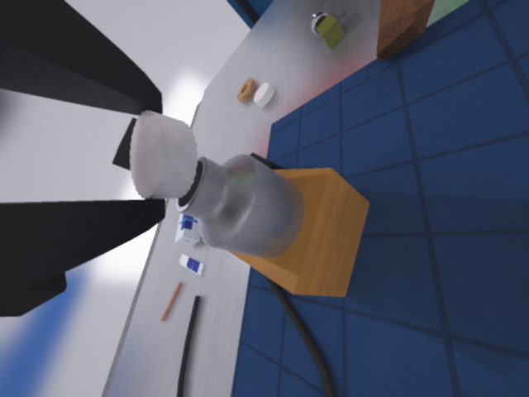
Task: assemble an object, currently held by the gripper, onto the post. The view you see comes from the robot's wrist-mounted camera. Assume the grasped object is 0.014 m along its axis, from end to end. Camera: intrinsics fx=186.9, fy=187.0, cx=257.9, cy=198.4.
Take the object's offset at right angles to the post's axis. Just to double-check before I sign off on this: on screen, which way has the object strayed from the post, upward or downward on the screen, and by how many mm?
Upward, 7.6 mm

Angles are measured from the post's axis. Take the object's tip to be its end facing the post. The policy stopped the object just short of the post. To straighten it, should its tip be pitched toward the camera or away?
Its tip should be pitched toward the camera.

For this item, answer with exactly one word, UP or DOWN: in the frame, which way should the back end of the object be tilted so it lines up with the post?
UP
